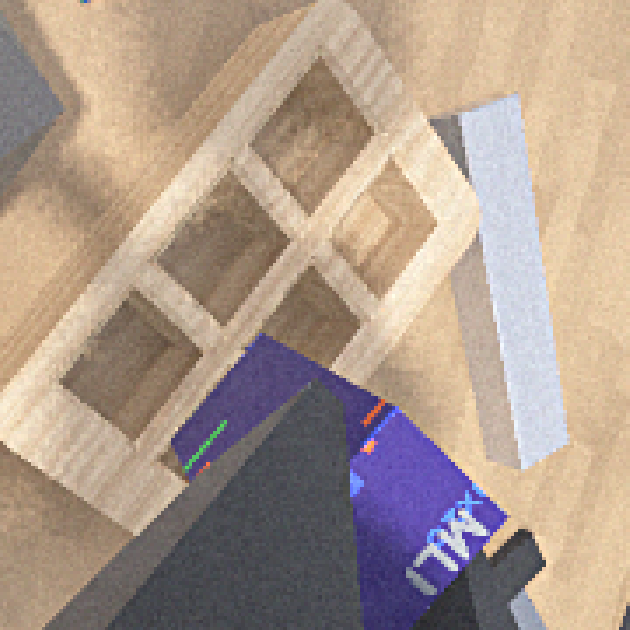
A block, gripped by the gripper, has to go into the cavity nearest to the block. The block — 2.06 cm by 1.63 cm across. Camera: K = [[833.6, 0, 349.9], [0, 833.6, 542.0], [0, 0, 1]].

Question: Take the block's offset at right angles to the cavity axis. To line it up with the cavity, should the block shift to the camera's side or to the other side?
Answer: the camera's side
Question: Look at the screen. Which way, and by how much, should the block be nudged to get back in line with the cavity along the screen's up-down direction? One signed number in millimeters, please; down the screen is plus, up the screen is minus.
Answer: -1 mm
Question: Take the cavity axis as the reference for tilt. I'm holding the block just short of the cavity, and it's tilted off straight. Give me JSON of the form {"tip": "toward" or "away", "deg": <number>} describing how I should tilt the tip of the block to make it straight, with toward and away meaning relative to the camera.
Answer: {"tip": "toward", "deg": 13}
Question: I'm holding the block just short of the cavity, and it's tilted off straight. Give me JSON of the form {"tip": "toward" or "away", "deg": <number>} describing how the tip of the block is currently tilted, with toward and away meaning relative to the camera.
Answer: {"tip": "away", "deg": 13}
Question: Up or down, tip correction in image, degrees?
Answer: Down 7°
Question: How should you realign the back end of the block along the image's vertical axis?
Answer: Tilt it up
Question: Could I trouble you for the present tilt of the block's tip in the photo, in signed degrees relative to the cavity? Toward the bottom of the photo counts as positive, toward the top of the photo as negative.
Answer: -7°
